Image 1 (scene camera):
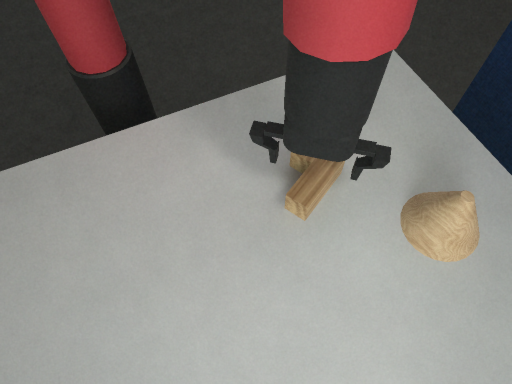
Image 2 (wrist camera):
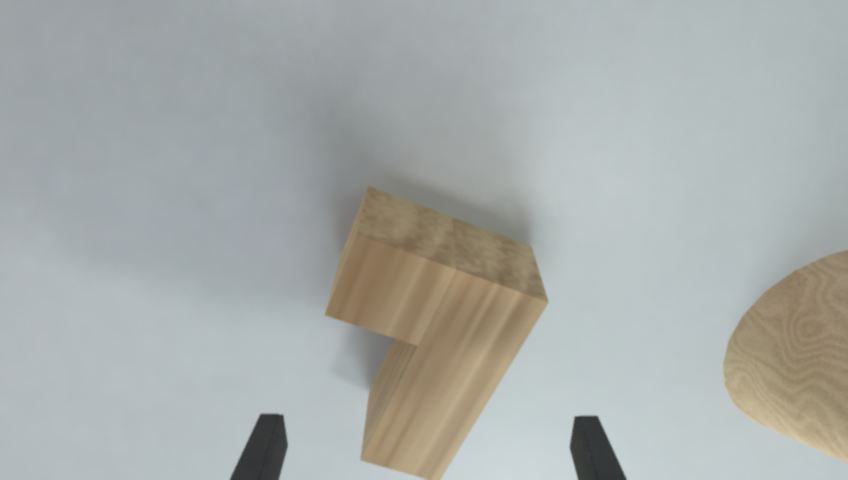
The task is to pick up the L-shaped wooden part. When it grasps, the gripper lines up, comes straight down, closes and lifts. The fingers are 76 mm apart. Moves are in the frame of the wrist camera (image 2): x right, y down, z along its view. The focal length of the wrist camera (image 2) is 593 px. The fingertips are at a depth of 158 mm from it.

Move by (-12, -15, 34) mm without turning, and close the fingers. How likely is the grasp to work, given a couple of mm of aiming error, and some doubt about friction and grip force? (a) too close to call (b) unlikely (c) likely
c

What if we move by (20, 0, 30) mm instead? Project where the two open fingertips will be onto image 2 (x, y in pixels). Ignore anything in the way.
(371, 399) and (610, 400)

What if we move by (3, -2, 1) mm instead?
(299, 421) and (583, 423)

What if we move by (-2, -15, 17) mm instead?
(292, 362) and (551, 363)
